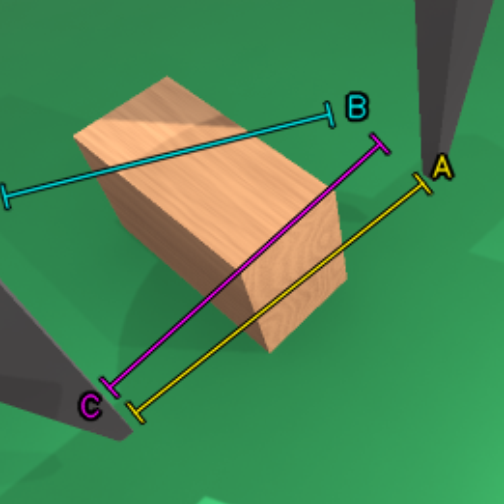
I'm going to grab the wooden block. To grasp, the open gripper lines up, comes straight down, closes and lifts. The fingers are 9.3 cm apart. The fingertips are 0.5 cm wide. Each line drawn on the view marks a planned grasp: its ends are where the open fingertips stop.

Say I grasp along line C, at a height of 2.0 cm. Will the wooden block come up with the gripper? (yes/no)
yes
